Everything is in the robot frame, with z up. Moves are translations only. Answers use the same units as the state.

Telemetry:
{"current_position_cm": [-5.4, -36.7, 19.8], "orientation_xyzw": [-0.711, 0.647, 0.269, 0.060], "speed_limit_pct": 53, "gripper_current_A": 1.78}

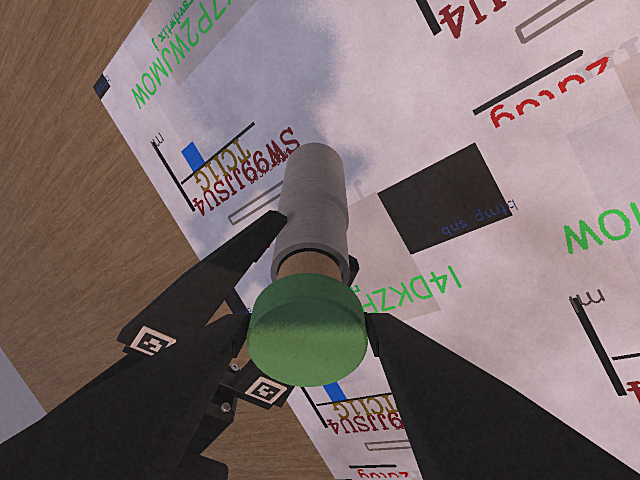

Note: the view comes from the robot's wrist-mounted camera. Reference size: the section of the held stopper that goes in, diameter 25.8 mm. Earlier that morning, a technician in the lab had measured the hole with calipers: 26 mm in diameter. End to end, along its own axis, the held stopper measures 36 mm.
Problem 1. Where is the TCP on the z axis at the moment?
19.8
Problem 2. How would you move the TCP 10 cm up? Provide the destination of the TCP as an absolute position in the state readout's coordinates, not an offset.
[-5.4, -36.7, 29.8]
